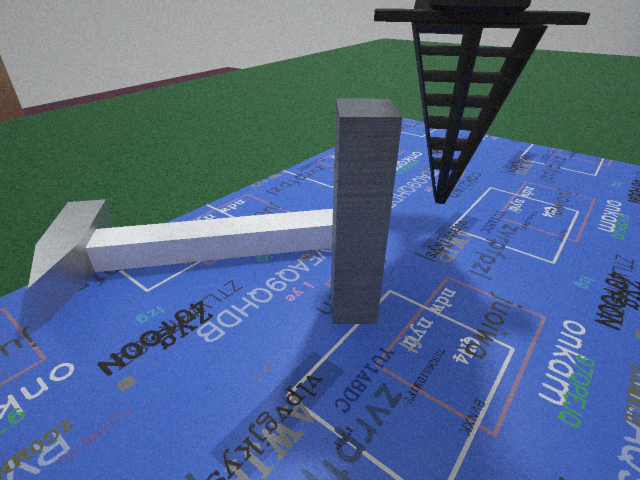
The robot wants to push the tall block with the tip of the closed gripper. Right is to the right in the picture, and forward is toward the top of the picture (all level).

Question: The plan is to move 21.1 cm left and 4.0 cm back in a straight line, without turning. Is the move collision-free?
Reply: Yes.
